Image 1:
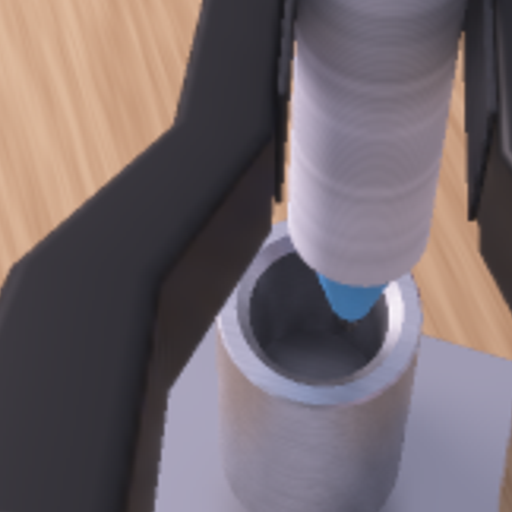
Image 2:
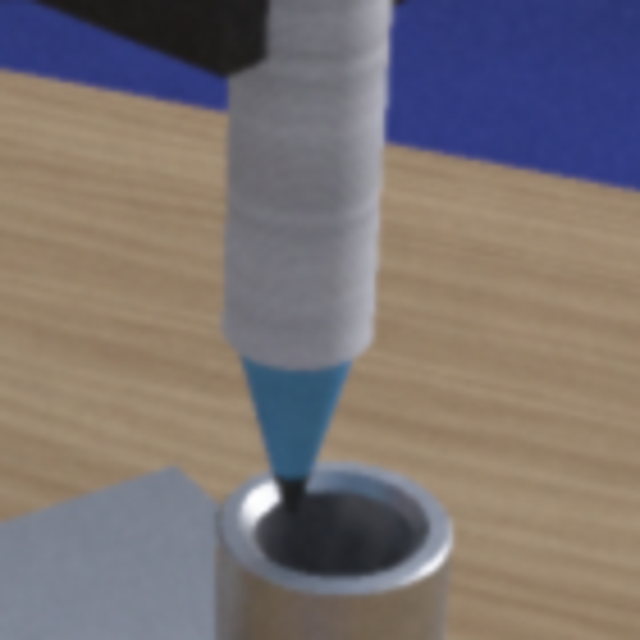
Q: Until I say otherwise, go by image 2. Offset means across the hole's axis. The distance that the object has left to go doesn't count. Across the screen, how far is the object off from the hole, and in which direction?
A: 4.8 mm to the left
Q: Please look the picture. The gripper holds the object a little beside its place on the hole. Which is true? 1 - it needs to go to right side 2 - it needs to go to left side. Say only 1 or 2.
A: 1
